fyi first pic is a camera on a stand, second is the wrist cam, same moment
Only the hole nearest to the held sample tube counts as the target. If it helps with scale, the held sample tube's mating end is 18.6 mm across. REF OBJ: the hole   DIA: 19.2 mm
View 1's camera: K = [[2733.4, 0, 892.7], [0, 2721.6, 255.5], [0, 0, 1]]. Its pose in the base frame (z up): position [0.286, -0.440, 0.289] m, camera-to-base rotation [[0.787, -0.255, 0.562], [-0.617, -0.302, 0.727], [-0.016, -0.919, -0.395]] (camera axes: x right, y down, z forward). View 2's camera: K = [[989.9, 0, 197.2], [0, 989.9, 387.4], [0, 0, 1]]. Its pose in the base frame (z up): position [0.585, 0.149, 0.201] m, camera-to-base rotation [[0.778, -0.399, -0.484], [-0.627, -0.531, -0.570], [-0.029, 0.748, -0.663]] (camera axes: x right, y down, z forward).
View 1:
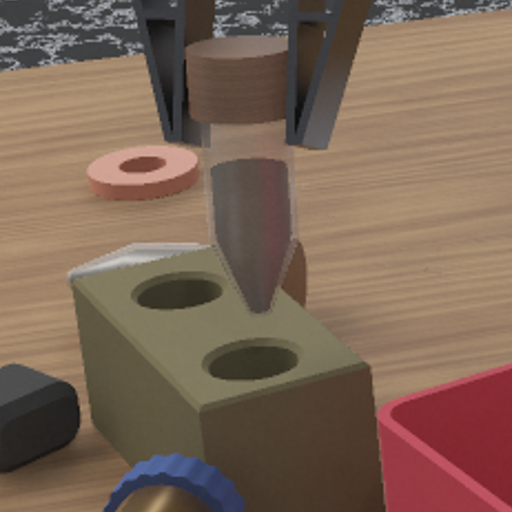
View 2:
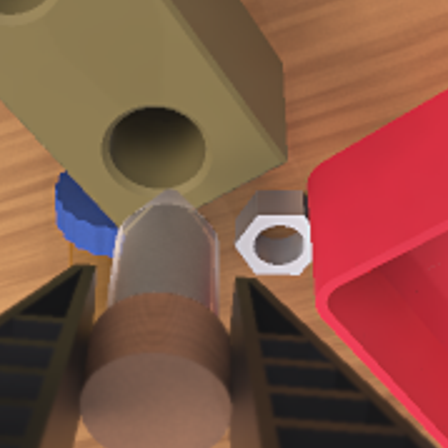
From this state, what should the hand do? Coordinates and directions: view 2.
Swing the held sample tube's back end 6.4 deg away from the camera, pivoting on its tip. Move the held sample tube 3.4 mm left and 1.8 mm toward the camera. Then push it straight in.
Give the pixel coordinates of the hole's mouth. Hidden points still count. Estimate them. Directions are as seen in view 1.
x=253, y=359
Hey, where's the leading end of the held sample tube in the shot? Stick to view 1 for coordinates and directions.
x=259, y=313
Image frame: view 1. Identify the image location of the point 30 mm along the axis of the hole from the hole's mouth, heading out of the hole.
x=237, y=231
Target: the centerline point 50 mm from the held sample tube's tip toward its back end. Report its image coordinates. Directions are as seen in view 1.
x=243, y=86
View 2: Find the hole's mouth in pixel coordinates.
x=157, y=153
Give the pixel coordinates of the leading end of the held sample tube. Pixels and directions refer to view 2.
x=170, y=199
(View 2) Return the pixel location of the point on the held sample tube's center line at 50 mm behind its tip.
x=158, y=372
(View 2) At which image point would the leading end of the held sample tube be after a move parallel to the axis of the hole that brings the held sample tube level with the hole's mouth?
x=173, y=162
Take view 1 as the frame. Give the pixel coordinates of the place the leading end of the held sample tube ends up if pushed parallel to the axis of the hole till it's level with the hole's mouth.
x=265, y=363
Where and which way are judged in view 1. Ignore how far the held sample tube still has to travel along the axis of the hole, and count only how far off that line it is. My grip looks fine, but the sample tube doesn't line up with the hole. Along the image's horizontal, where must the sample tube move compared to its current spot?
To the left of it.
